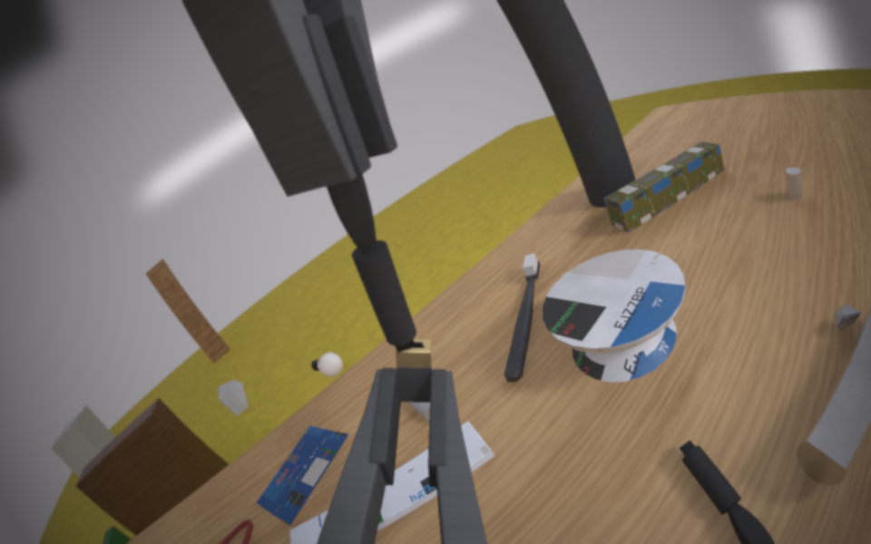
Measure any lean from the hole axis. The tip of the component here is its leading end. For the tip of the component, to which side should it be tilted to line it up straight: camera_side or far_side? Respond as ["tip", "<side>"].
["tip", "camera_side"]
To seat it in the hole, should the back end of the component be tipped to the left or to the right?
right
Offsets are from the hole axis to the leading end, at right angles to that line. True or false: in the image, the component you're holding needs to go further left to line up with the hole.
False
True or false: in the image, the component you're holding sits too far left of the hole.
True
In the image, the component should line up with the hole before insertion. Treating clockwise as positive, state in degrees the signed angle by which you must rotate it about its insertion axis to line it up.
+15°
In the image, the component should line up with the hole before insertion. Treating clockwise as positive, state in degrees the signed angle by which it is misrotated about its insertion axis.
-15°
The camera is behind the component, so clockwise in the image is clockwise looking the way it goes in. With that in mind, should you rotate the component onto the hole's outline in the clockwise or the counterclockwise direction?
Rotate it in the clockwise direction.
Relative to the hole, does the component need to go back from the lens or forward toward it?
Back from the lens, 2.8 mm.
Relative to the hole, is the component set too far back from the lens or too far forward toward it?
Too far forward toward the lens, 2.8 mm.
